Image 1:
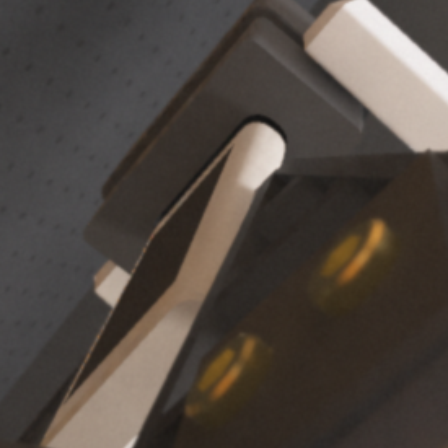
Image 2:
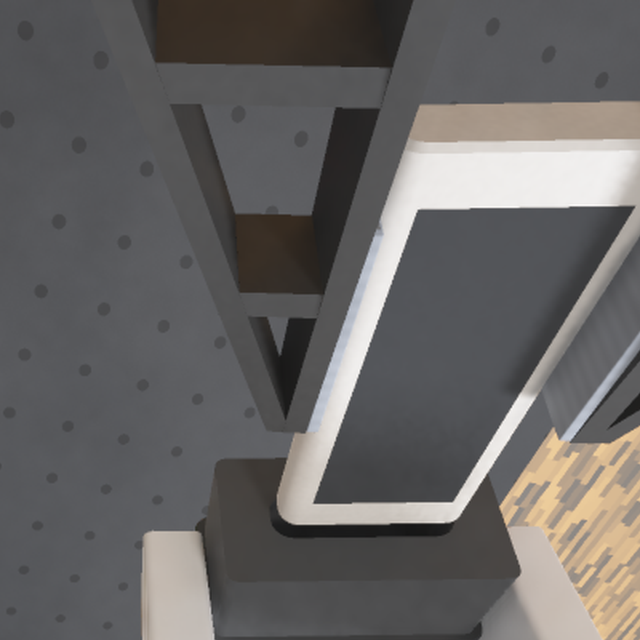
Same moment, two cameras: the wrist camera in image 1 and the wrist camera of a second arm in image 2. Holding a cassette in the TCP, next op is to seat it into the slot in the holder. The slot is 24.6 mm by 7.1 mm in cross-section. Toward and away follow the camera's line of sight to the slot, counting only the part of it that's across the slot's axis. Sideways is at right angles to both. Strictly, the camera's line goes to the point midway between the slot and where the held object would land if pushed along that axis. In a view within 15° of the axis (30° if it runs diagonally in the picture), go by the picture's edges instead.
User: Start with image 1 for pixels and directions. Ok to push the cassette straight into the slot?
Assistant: Yes. It's lined up and straight, so push it straight in.

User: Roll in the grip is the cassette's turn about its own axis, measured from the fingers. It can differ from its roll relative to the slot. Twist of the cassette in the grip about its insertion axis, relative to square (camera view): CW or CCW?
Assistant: CCW
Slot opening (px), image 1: [218, 186]
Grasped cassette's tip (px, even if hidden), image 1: [217, 192]
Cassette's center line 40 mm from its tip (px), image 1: [154, 343]
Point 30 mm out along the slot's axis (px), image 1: [177, 285]
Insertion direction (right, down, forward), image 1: [0.04, -0.34, 0.94]
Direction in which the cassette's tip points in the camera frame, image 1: [0.04, -0.34, 0.94]
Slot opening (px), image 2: [361, 515]
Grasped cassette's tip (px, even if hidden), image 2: [366, 506]
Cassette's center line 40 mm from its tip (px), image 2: [494, 229]
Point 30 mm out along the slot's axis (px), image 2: [442, 340]
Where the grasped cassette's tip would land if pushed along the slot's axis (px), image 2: [362, 516]
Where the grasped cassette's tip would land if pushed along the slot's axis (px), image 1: [220, 187]
